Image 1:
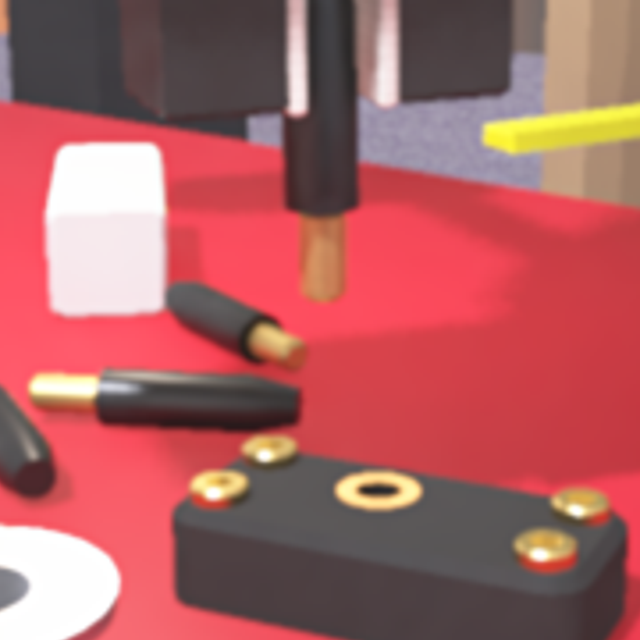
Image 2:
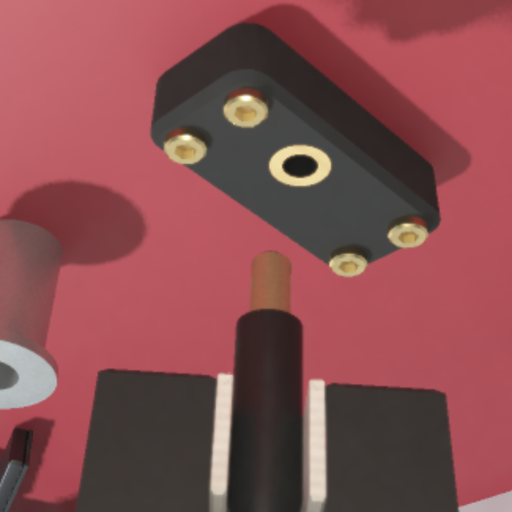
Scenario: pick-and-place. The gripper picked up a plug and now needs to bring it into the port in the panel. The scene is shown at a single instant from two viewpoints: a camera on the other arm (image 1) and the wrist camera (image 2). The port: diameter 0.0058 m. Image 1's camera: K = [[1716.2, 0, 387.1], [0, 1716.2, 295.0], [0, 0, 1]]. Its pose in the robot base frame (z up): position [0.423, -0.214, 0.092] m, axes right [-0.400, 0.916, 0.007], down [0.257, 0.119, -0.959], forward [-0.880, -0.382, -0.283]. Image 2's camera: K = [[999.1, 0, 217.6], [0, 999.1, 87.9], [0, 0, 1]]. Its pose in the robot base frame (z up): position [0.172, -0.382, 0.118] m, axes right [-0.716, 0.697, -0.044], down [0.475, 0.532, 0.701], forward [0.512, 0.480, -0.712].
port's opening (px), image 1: (378, 490)
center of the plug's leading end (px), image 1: (323, 298)
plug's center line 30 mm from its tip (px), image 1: (318, 41)
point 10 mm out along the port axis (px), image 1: (379, 411)
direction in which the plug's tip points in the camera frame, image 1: [0.01, 0.96, 0.29]
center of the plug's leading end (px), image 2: (271, 259)
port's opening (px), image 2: (300, 165)
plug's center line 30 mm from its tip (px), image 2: (265, 467)
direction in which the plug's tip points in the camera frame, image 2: [0.06, -0.70, 0.71]
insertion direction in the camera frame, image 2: [0.04, -0.70, 0.71]
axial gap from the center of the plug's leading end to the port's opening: 22.6 mm
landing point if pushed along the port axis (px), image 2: (272, 139)
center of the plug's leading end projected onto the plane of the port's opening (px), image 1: (324, 477)
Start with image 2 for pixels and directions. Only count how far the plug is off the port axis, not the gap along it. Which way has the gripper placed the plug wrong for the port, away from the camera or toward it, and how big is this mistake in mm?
Toward the camera, 6.2 mm.
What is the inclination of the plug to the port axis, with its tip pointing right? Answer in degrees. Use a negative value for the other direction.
1
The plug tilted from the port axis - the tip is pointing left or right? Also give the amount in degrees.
right, 1°
